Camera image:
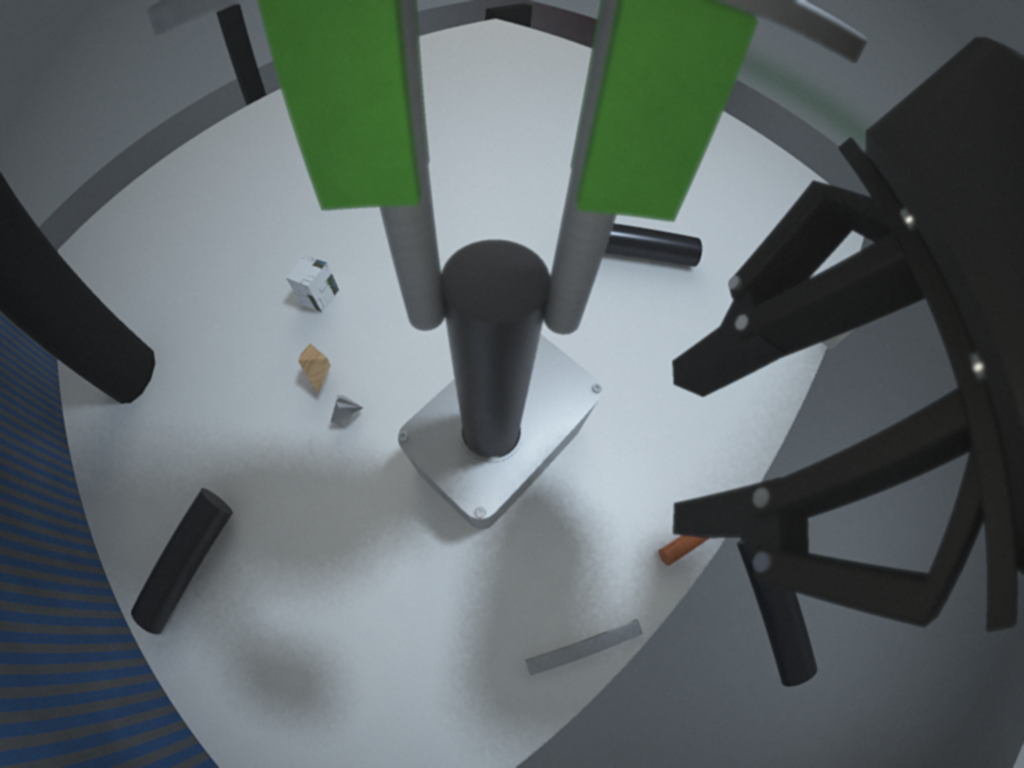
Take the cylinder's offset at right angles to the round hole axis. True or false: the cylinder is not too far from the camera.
True
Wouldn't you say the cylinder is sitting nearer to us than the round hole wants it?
Yes
